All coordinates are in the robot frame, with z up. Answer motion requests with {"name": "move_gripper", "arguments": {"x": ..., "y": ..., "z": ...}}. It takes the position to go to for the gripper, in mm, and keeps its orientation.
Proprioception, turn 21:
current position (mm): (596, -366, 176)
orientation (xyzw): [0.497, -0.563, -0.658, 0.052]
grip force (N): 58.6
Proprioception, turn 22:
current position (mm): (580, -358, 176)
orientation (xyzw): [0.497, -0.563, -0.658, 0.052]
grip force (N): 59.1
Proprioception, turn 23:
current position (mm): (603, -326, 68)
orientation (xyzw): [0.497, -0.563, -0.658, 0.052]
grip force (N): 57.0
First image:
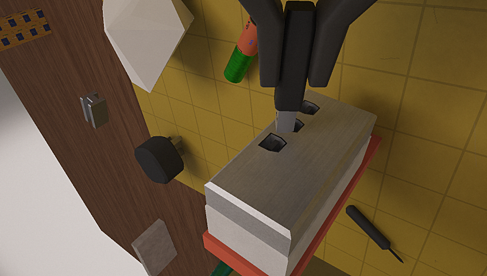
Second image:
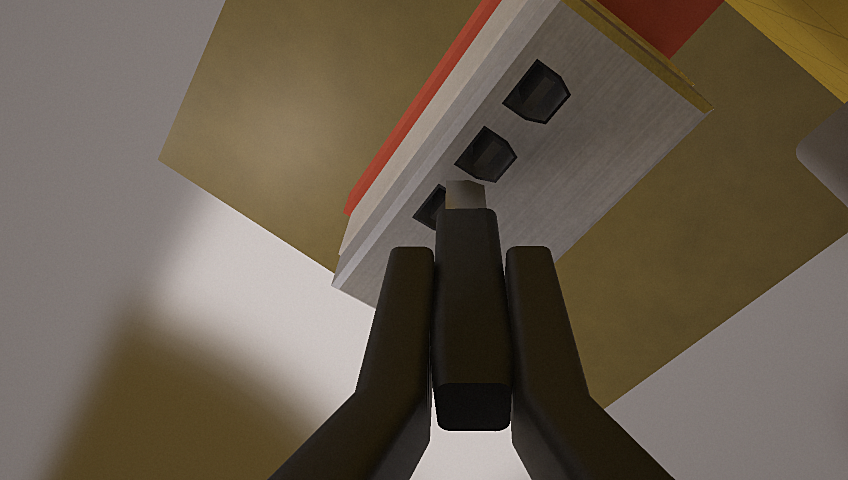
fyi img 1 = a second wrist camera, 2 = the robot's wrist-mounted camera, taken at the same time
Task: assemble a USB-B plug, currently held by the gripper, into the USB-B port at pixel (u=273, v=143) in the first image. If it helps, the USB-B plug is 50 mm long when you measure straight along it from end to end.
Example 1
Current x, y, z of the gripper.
(603, -326, 68)
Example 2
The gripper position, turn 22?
(580, -358, 176)
